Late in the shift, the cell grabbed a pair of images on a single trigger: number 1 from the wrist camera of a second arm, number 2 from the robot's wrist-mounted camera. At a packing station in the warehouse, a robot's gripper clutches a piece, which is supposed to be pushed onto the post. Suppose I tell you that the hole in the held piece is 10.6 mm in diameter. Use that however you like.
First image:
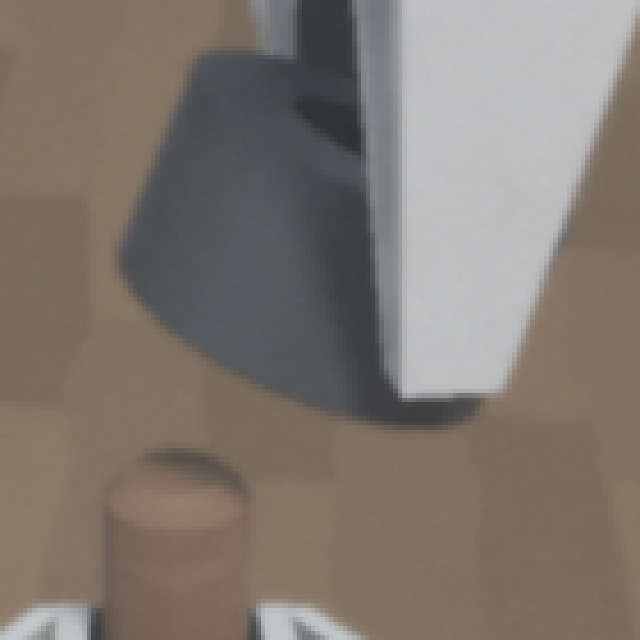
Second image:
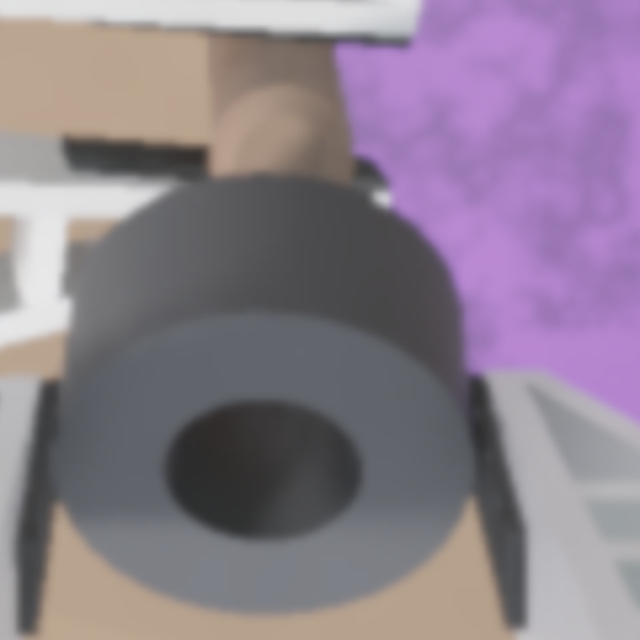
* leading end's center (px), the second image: (265, 324)
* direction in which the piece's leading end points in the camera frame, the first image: [-0.36, 0.85, 0.39]
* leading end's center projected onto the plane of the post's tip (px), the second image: (262, 269)
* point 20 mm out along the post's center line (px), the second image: (294, 274)
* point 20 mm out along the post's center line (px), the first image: (180, 146)
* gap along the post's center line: 9.4 mm
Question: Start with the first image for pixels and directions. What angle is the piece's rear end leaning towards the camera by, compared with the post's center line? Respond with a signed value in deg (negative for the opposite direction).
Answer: -1.9
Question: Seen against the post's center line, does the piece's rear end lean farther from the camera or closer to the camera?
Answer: farther
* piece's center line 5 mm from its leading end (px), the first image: (333, 250)
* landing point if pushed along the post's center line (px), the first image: (293, 473)
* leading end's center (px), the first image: (298, 327)
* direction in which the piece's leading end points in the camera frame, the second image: [0.03, -0.61, 0.79]
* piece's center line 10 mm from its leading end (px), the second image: (263, 447)
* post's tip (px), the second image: (283, 163)
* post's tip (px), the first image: (177, 470)
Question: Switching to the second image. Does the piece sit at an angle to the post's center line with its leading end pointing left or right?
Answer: right
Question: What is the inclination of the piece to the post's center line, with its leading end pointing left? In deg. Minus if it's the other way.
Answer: -3.5
